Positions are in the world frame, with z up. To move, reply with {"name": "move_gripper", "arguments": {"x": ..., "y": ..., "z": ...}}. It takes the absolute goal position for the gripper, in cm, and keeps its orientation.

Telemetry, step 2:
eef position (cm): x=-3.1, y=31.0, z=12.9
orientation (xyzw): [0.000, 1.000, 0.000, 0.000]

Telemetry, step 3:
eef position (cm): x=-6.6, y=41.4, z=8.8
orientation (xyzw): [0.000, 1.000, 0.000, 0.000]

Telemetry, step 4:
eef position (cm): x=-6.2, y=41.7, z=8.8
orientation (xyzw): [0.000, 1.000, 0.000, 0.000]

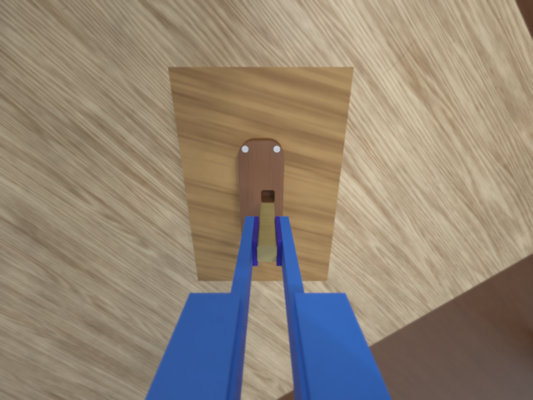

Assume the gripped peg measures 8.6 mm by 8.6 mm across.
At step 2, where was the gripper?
x=-3.1, y=31.0, z=12.9
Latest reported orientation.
[0.000, 1.000, 0.000, 0.000]
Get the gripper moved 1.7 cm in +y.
{"name": "move_gripper", "arguments": {"x": -6.2, "y": 43.4, "z": 8.8}}
